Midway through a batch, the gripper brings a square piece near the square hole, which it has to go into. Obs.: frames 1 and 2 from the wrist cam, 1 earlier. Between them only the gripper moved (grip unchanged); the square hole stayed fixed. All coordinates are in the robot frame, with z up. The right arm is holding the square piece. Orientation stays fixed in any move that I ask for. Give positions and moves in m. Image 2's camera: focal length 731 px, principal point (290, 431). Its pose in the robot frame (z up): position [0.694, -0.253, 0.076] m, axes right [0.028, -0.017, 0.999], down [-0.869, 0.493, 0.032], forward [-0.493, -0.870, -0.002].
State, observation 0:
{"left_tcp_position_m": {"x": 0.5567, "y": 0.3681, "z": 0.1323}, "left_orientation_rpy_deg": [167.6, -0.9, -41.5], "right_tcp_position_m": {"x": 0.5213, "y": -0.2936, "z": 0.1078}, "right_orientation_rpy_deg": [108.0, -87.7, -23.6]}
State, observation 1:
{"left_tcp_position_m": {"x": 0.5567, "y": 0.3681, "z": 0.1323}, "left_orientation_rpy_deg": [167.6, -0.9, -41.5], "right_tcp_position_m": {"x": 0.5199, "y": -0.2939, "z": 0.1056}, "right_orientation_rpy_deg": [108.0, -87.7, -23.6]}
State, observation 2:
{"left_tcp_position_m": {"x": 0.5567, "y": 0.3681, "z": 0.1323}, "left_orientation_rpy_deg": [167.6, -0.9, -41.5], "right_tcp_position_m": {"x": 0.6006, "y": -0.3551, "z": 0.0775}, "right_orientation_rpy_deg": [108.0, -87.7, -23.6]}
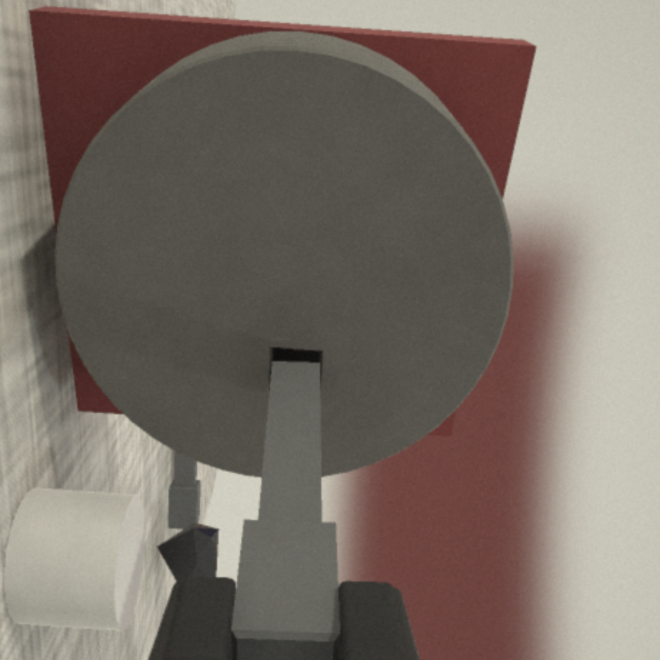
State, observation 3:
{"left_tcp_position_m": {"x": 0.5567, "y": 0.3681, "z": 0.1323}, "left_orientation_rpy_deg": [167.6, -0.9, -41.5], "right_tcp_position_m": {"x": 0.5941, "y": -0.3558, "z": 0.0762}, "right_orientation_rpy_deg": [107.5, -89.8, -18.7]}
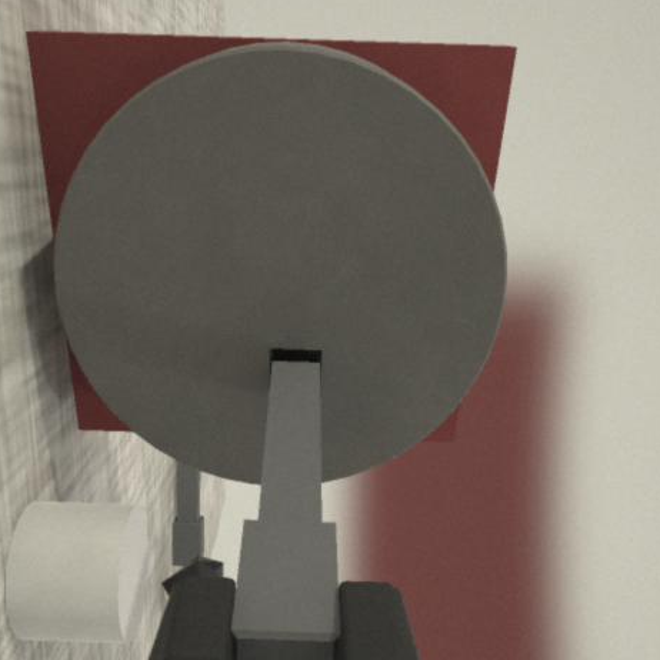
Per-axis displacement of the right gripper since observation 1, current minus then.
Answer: {"x": 0.0742, "y": -0.0619, "z": -0.0294}

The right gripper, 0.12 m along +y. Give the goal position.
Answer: {"x": 0.5941, "y": -0.2358, "z": 0.0762}

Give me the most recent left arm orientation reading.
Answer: [167.6, -0.9, -41.5]
